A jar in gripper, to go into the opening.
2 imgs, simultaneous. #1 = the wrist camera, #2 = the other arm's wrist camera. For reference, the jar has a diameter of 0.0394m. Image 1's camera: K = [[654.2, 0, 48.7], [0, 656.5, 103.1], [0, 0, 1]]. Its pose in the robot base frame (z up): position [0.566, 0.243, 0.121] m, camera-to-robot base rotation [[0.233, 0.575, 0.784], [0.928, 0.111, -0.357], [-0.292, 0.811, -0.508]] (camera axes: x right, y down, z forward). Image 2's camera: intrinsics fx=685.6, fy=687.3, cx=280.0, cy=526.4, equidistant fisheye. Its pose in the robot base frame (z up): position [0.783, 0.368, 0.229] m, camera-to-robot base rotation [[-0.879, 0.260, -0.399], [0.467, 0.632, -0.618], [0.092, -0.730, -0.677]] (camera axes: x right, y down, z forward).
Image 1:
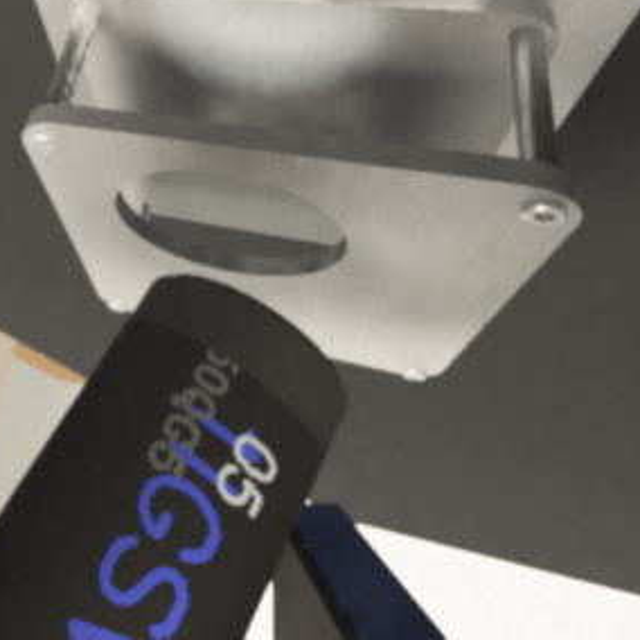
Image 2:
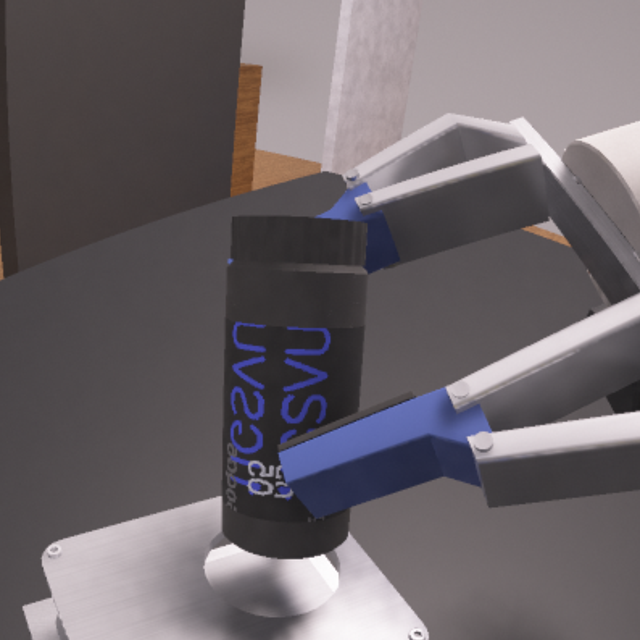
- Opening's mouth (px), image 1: [224, 228]
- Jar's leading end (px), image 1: [245, 337]
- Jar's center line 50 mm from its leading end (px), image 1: [97, 605]
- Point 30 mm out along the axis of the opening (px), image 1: [199, 377]
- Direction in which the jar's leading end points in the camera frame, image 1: [0.60, -0.66, 0.46]
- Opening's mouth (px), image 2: [272, 564]
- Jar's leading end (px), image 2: [284, 534]
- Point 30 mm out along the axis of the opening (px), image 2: [280, 496]
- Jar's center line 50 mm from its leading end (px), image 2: [292, 374]
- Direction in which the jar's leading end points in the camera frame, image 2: [-0.04, 0.92, 0.40]
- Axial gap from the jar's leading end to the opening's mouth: 21 mm
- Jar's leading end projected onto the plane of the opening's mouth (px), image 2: [278, 579]
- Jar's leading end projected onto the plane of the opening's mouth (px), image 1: [259, 237]
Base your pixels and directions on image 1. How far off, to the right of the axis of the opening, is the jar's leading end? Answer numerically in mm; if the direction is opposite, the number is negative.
7
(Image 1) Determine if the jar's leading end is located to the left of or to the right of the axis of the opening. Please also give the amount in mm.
Right, 7 mm
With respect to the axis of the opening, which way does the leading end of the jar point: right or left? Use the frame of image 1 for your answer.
Right
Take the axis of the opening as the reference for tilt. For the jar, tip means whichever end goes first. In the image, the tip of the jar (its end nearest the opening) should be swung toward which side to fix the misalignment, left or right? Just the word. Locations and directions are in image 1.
left
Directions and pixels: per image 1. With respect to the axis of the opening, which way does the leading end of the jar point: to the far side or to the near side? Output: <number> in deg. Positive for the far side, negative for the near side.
6
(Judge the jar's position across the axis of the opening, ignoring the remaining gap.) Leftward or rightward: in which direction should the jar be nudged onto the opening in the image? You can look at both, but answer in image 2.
Leftward
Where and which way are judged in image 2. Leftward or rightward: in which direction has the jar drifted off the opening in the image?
Rightward
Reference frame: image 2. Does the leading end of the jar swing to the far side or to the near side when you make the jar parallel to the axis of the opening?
Far side
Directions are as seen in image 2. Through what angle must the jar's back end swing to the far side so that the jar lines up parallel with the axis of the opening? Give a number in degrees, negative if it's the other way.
-19
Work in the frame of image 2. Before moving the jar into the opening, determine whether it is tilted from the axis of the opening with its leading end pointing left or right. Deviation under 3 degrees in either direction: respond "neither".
Right
